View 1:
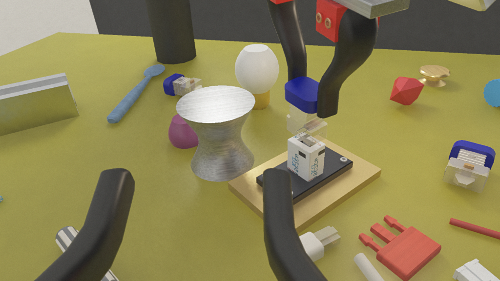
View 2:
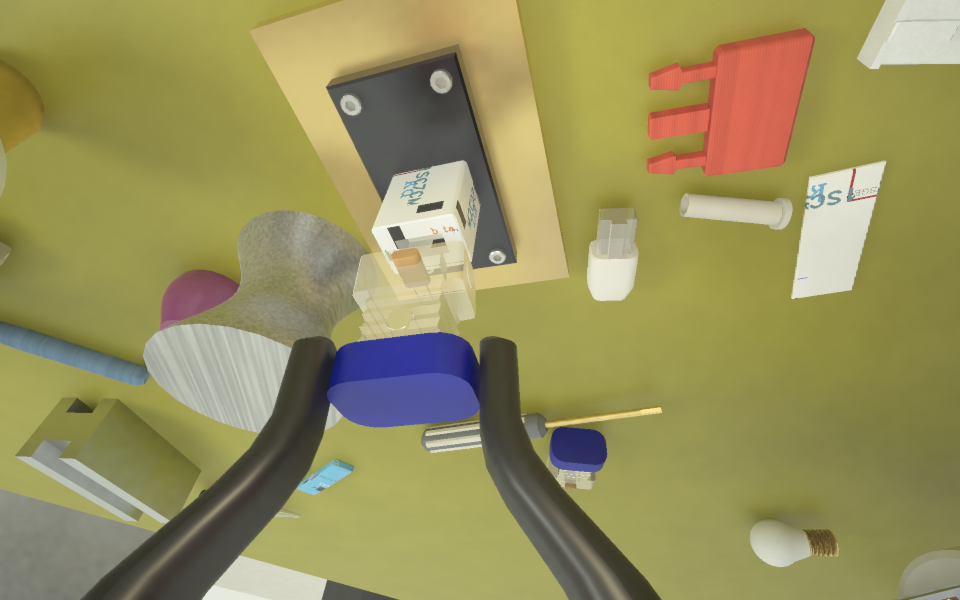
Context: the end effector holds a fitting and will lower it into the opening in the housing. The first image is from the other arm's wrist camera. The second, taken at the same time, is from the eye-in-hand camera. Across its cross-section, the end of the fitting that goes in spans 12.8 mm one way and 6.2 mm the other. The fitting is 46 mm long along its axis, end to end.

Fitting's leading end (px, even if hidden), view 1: x=306, y=141
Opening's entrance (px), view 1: x=306, y=141
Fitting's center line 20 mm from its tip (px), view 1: x=306, y=119
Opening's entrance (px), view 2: x=422, y=246
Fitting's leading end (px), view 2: x=421, y=248
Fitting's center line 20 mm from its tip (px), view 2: x=415, y=306
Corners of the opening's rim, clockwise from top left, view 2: x=394, y=241, x=441, y=233, x=449, y=252, x=404, y=260
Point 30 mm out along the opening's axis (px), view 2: x=399, y=331
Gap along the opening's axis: 0.5 mm
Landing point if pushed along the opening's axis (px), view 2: x=422, y=247
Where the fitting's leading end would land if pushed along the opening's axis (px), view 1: x=306, y=141
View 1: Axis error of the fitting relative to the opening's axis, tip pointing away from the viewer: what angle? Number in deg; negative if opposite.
6.7
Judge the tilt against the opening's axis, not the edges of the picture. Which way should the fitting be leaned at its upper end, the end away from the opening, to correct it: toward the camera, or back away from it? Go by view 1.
Back away from it
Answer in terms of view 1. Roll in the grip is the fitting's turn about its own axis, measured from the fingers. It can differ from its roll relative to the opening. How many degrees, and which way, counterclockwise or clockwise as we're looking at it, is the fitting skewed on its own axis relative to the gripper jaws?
11.8 degrees counterclockwise
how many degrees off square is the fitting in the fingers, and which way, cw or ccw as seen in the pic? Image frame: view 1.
11.8° ccw
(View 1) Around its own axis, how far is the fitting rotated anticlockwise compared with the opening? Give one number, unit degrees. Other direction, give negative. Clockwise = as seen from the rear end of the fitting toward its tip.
-3.9
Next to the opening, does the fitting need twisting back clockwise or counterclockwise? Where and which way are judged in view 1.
counterclockwise
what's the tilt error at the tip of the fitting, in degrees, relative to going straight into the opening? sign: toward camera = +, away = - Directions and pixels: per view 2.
+3.1°
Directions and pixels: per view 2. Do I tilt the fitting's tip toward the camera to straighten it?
No.
